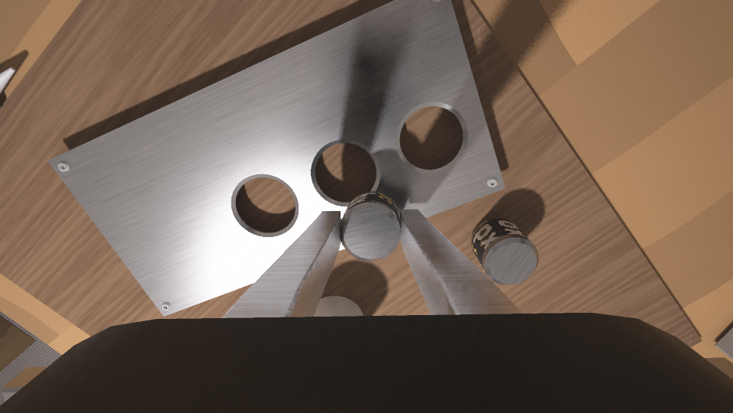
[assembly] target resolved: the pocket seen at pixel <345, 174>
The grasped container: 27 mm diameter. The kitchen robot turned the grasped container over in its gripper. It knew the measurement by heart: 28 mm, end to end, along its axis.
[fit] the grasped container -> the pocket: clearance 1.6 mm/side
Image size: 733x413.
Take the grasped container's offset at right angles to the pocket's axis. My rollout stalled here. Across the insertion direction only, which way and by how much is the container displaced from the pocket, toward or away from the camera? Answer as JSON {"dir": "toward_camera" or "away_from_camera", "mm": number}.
{"dir": "away_from_camera", "mm": 21}

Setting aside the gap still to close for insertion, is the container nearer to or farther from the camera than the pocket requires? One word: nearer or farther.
farther

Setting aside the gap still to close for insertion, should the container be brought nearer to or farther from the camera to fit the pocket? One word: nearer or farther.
nearer

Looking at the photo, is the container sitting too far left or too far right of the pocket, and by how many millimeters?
Too far right, 14 mm

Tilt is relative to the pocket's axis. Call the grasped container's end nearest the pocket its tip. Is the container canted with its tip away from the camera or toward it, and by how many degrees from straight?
Tip away from the camera, 7°

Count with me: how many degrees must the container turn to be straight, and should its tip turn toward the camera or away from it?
7 degrees, toward the camera.

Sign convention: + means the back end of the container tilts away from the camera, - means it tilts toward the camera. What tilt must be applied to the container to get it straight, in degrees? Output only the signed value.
+7

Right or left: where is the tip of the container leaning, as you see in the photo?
right

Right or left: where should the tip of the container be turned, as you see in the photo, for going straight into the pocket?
left
